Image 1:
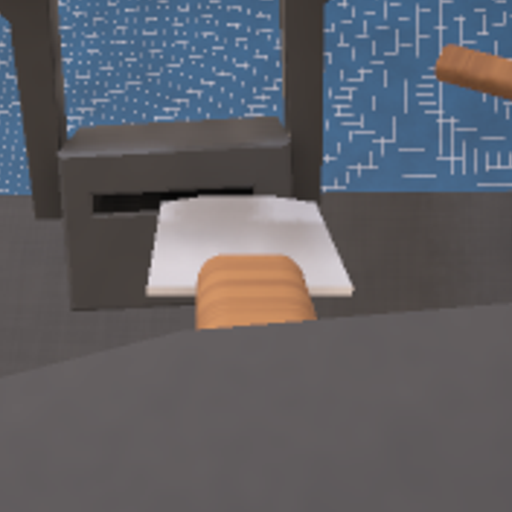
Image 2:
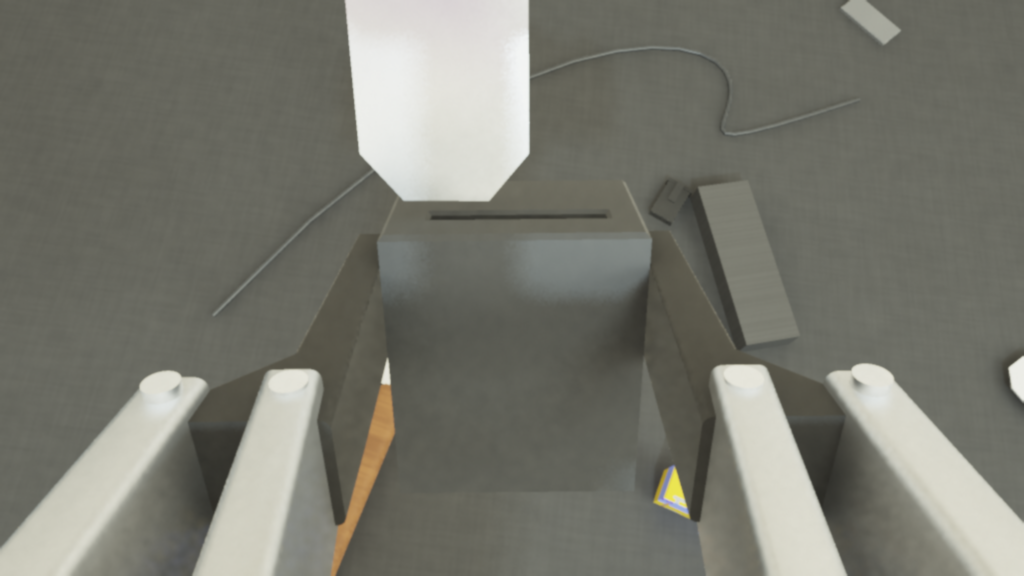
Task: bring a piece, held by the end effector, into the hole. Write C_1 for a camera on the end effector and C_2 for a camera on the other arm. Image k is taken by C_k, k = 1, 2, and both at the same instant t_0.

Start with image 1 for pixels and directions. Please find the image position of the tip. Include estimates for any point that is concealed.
(237, 198)
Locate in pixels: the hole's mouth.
(172, 201)
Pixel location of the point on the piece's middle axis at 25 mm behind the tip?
(240, 224)
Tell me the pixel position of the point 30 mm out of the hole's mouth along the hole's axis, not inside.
(168, 228)
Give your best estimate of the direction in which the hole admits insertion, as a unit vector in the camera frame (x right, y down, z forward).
[0.00, -0.27, 0.96]
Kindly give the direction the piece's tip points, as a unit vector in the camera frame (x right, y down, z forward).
[0.00, -0.29, 0.96]
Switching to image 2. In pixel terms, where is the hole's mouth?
(518, 214)
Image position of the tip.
(446, 200)
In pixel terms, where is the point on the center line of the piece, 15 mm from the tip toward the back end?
(442, 109)
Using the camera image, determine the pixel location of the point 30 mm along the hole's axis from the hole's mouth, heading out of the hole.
(516, 27)
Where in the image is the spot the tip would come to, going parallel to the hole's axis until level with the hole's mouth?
(447, 215)
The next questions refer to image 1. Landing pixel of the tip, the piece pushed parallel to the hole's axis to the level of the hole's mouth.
(237, 196)
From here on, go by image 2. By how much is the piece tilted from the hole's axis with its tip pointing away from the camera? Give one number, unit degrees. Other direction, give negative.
-1
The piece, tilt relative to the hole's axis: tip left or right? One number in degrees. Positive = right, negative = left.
0
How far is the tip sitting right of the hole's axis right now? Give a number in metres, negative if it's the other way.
-0.0120
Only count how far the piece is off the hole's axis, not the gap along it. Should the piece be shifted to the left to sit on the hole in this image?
No
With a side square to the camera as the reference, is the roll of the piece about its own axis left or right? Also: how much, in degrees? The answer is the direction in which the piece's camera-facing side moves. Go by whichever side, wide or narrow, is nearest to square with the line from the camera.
8° left
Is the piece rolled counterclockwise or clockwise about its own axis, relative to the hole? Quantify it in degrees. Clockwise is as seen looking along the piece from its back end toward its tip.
3° clockwise
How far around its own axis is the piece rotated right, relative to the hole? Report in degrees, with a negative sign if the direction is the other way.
-3
